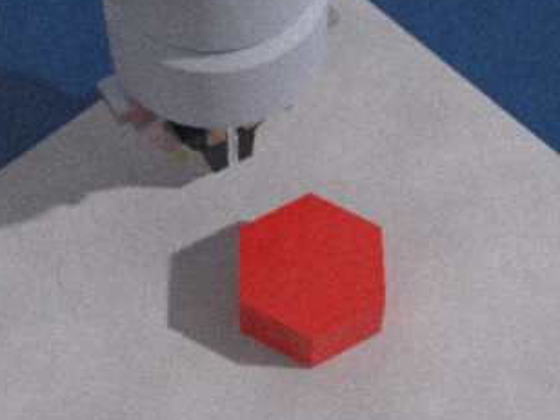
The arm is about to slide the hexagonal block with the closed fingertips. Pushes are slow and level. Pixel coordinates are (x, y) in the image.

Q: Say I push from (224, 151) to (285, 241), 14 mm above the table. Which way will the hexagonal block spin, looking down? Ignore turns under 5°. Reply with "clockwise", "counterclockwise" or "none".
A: none
